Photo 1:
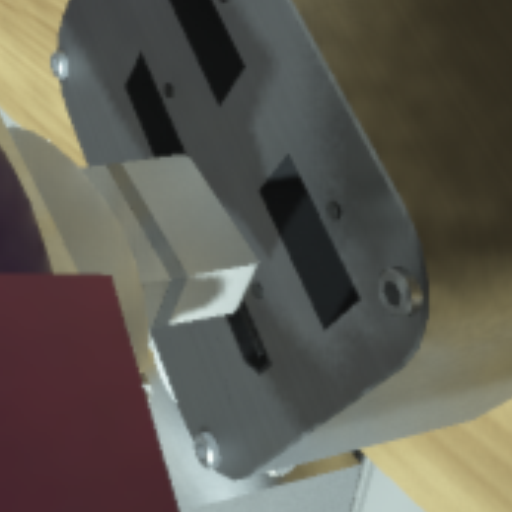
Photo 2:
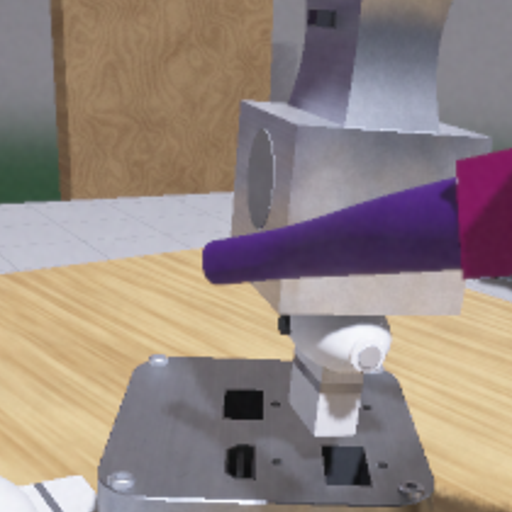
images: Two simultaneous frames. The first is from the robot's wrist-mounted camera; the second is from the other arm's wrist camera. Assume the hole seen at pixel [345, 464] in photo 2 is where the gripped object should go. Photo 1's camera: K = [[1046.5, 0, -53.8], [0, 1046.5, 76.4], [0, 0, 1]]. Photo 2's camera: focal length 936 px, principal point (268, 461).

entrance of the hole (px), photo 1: (306, 241)
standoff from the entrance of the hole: 7.2 mm
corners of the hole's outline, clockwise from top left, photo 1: (288, 152), (361, 299), (324, 331), (258, 190)
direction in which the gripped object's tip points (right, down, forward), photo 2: [-0.09, 0.90, 0.43]
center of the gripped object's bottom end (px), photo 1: (213, 230)
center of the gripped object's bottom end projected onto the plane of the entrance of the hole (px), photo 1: (268, 220)
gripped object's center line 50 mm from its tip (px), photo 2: (353, 154)
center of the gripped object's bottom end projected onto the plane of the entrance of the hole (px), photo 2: (318, 452)
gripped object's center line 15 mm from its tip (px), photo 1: (93, 248)
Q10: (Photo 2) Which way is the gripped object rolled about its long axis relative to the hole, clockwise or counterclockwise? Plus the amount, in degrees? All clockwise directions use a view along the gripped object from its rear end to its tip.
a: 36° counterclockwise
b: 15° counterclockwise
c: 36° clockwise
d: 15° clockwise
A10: b
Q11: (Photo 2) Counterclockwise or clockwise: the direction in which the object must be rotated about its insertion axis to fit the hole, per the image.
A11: clockwise
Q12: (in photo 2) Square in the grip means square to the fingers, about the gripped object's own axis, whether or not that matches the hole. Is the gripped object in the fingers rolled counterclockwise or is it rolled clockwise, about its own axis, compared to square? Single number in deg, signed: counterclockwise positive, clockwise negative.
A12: -20
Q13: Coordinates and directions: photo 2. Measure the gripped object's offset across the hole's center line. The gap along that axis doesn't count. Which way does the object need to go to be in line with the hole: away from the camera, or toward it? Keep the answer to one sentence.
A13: It needs to go toward the camera.
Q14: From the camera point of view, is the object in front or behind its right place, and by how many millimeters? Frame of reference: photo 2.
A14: Behind, 4.7 mm
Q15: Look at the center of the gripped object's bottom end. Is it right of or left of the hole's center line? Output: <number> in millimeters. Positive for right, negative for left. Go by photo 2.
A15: -5.6
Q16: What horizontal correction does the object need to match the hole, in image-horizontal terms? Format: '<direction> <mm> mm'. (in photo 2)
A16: right 5.6 mm
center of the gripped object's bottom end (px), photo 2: (320, 419)
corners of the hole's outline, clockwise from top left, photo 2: (321, 445), (363, 446), (372, 486), (326, 484)
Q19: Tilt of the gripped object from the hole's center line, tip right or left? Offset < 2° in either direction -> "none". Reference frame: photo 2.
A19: left
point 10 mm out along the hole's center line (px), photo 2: (349, 417)
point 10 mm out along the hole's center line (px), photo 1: (225, 256)
